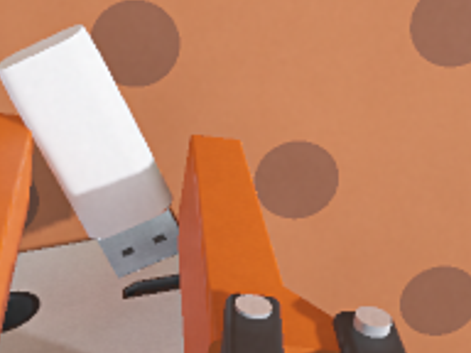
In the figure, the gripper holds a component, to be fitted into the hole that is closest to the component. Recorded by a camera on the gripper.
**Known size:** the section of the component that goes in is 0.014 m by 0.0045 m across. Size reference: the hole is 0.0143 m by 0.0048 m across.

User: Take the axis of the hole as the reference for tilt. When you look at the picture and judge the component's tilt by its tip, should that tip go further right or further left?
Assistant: The tip should go further left.
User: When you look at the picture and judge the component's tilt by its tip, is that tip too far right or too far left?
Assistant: The tip is too far right.
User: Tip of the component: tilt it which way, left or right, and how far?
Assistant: 14° to the left
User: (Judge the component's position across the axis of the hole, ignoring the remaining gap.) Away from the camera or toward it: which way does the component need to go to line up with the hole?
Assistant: away
